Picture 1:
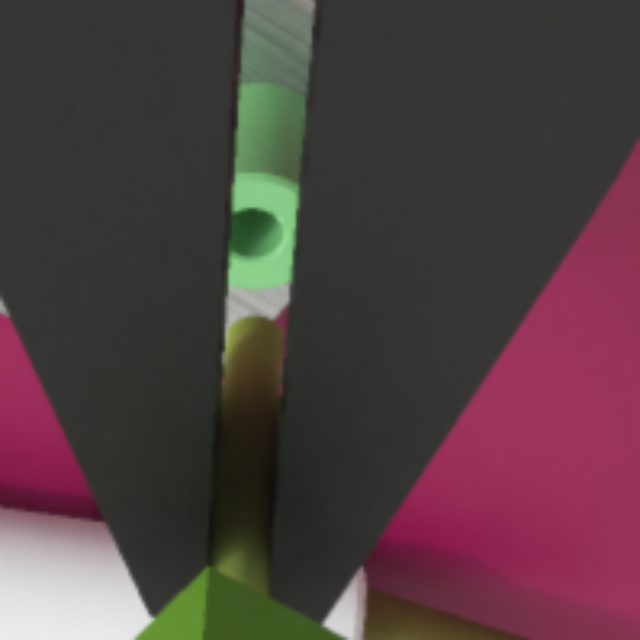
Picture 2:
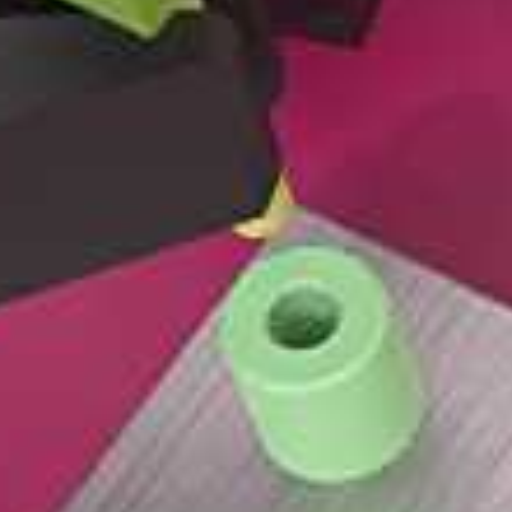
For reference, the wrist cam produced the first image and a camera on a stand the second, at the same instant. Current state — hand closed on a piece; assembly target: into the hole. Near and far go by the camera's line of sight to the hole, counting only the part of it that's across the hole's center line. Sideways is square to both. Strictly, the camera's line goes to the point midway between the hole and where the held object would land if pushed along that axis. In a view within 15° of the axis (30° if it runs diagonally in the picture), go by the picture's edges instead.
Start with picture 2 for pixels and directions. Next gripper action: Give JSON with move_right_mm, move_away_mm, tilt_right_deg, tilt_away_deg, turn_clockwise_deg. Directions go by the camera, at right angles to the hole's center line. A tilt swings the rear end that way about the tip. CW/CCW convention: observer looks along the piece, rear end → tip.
{"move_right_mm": -0.2, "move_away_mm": -0.7, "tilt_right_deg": 2, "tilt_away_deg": -1, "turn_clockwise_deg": 0}
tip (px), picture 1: (254, 337)
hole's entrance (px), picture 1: (252, 235)
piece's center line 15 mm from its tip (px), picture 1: (245, 479)
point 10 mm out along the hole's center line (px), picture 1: (246, 321)
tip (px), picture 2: (261, 209)
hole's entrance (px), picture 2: (302, 315)
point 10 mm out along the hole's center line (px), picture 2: (268, 233)
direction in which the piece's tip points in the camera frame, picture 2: [0.09, 0.49, 0.87]
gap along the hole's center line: 11.8 mm
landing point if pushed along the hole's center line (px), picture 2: (301, 306)
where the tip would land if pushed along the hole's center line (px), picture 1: (262, 235)
